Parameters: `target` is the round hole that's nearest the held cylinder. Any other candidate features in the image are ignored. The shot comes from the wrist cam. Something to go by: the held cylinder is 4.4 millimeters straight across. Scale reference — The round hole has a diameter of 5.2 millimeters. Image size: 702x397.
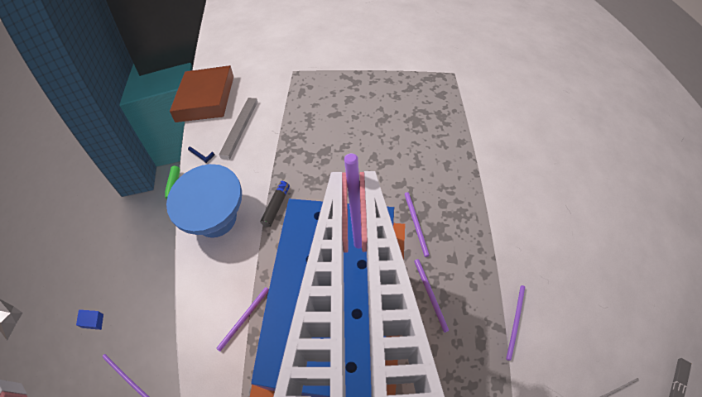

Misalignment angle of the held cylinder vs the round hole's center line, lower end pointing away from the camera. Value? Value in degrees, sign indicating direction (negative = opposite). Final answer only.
1
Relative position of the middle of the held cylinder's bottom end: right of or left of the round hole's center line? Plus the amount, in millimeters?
1.6 mm left
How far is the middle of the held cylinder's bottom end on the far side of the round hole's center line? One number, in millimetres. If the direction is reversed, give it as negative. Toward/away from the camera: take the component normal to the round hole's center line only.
3.7
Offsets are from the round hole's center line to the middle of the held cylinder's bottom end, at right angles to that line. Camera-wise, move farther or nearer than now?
Nearer
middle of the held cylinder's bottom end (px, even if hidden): (358, 244)
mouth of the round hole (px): (362, 264)
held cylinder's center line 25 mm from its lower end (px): (356, 218)
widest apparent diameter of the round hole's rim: 11 px
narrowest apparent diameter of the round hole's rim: 10 px
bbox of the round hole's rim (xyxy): [356, 259, 367, 269]
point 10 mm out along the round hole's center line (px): (362, 255)
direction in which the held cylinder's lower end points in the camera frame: [0.05, 0.55, 0.83]
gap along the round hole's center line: 14.2 mm
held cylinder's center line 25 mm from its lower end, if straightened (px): (358, 217)
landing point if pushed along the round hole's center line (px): (358, 257)
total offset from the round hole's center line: 4.0 mm
